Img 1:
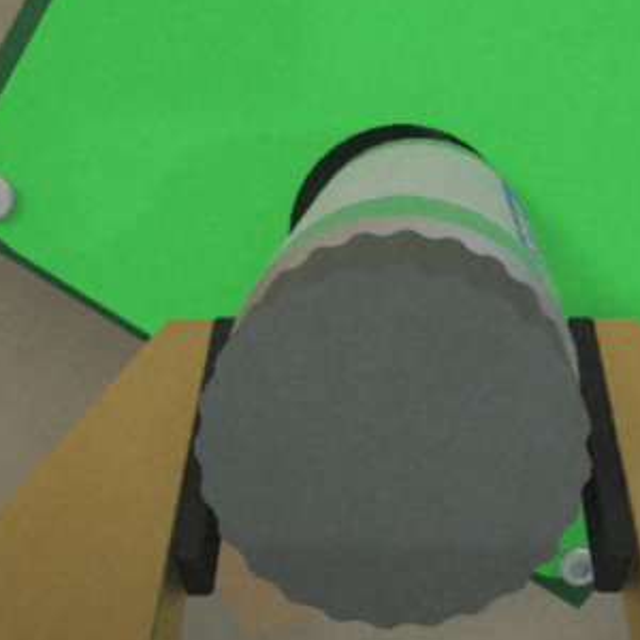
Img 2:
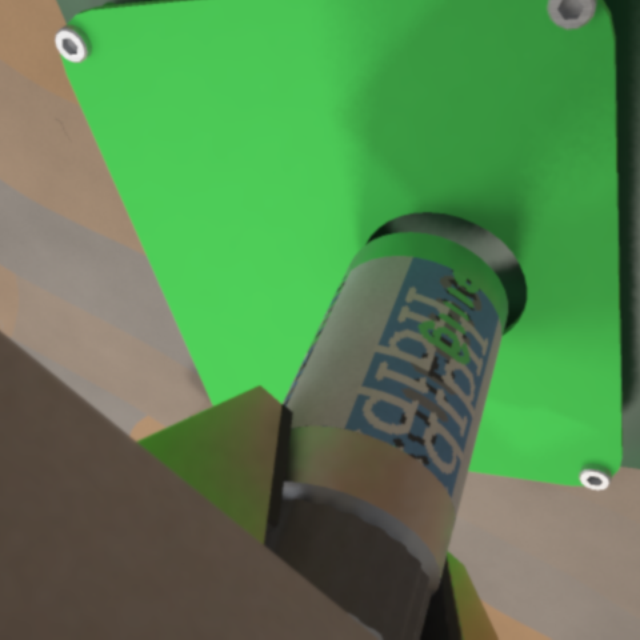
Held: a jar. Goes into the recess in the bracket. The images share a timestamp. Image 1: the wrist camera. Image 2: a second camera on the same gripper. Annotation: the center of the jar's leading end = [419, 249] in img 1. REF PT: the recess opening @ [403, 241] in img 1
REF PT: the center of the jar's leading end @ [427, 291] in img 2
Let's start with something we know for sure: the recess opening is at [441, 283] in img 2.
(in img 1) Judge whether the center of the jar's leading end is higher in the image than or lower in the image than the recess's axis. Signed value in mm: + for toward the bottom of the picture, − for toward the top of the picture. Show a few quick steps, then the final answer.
Leading end at [419, 249], recess at [403, 241]
Gap along the axis ≈ 4.9 mm
Pushed straight in, it lands at [418, 242]
Its miss has a component of 0.8 px toward the bottom of the picture
Scale that way ≈ 6.85 px/mm
Offset = 0.8 / 6.85 = 0.1 mm
Answer: 0.1
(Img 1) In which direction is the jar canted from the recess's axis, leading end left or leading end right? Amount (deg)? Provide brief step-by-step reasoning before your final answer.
Leading end at [419, 249]
50 mm back along its center line: [403, 369]
If it were straight, that would be at [427, 365]
The difference has a component of 23.3 px left
At about 10.81 px/mm, that's 23.3 / 10.81 = 2.2 mm
Its back end leans asin(2.2 / 50) = 3° that way, so its leading end points right
Answer: 3 degrees right
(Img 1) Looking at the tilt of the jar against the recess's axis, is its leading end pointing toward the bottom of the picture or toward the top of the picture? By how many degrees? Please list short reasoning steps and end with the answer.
Leading end at [419, 249]
50 mm back along its center line: [403, 369]
If it were straight, that would be at [427, 365]
The difference has a component of 3.1 px toward the bottom of the picture
At about 10.22 px/mm, that's 3.1 / 10.22 = 0.3 mm
Its back end leans asin(0.3 / 50) = 0° that way
Answer: 0 degrees
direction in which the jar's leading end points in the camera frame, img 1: [0.03, -0.34, 0.94]
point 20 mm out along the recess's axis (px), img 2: [412, 353]
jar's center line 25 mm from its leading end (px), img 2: [392, 389]
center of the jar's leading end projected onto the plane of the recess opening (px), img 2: [434, 275]
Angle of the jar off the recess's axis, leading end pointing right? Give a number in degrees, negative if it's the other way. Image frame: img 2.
-2
